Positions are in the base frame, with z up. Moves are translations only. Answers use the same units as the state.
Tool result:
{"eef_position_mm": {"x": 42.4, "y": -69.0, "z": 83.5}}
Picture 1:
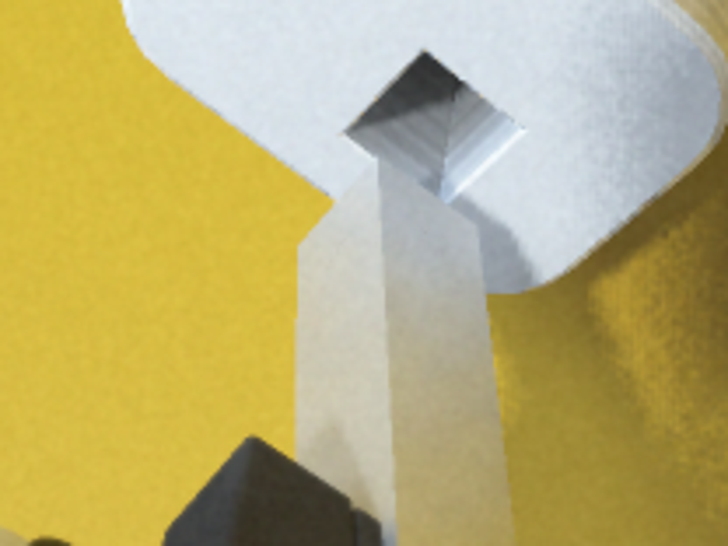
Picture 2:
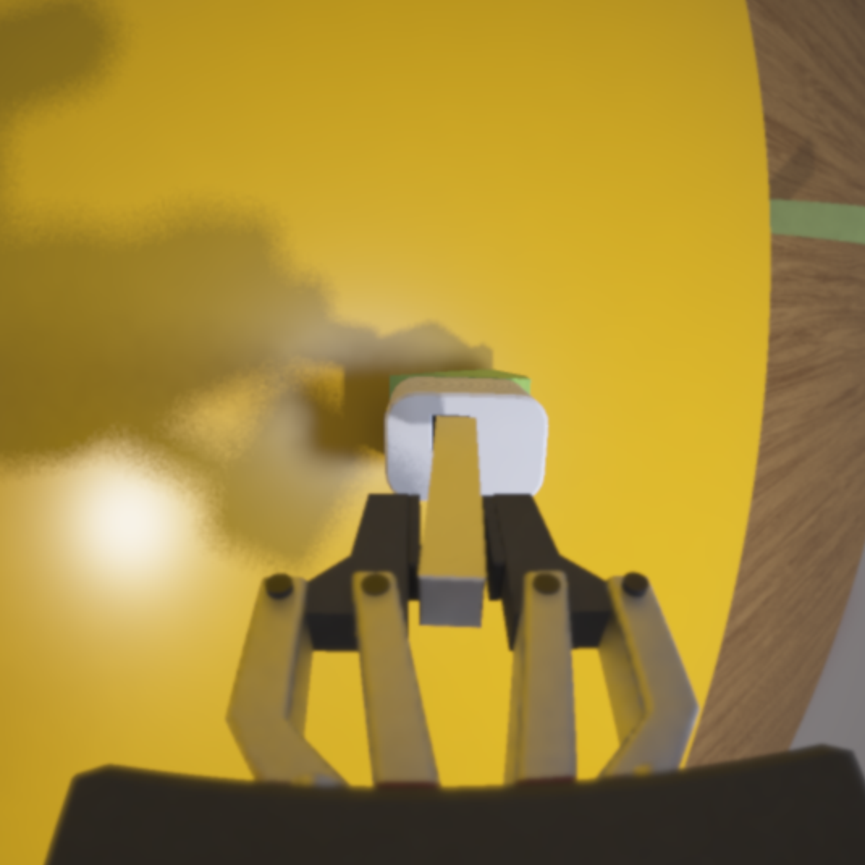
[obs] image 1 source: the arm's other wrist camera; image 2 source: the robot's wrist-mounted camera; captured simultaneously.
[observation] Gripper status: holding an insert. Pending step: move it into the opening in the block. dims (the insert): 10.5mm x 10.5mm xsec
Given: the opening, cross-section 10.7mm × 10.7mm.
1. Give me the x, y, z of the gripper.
{"x": 42.4, "y": -69.0, "z": 83.5}
